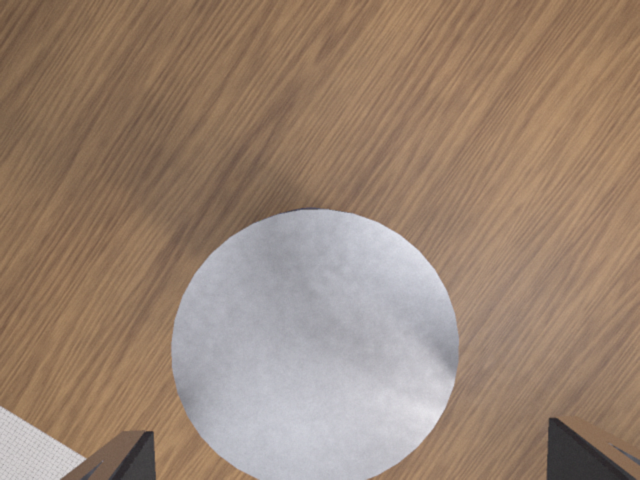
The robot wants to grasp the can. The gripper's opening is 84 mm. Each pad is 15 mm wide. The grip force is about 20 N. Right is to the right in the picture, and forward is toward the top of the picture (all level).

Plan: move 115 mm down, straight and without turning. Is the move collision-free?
No.

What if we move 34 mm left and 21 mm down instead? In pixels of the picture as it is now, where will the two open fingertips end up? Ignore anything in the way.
(52, 414) and (374, 404)

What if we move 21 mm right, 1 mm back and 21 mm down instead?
(264, 413) and (573, 404)
